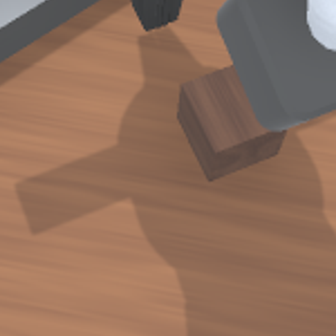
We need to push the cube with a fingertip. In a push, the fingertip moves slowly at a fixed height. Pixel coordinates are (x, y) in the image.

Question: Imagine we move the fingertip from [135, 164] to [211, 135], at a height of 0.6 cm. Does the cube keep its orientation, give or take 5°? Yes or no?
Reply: Yes
